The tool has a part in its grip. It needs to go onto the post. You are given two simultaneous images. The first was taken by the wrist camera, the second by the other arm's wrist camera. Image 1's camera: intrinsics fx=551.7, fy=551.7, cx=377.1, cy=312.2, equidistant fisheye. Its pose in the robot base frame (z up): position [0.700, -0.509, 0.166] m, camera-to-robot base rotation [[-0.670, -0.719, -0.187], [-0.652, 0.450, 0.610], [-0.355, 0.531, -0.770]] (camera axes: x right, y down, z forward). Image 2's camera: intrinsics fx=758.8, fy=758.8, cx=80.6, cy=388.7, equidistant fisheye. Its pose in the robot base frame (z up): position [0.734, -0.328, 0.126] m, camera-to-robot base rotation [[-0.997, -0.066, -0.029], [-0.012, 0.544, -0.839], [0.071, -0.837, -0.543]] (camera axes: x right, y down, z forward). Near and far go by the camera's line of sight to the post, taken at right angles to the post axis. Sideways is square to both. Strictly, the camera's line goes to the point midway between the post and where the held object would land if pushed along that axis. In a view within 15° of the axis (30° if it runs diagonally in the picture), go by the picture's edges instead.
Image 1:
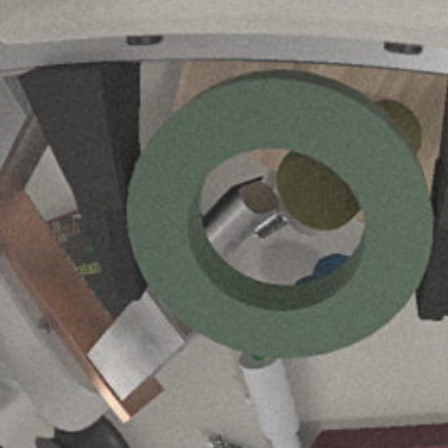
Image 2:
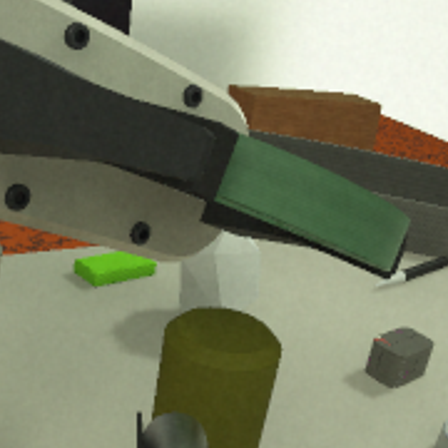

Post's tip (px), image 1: (312, 192)
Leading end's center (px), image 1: (281, 213)
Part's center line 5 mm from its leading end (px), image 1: (278, 225)
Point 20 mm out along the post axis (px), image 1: (264, 230)
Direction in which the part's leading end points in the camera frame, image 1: [-0.02, -0.57, 0.82]
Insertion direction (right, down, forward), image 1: [0.35, -0.53, 0.77]
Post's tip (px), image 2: (225, 328)
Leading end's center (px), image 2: (239, 208)
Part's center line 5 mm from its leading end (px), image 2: (250, 180)
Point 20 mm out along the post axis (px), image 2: (245, 218)
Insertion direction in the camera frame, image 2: [-0.07, 0.84, 0.54]
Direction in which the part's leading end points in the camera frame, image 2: [-0.34, 0.90, 0.28]
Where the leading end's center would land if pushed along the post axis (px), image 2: (221, 314)
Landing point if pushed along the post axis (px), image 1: (327, 177)
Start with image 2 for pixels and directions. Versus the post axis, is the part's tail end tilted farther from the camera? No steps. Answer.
Yes
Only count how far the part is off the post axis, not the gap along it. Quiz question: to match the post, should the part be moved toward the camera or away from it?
Toward it
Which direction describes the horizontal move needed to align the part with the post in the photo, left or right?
Right
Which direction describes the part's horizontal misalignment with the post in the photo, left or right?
Left
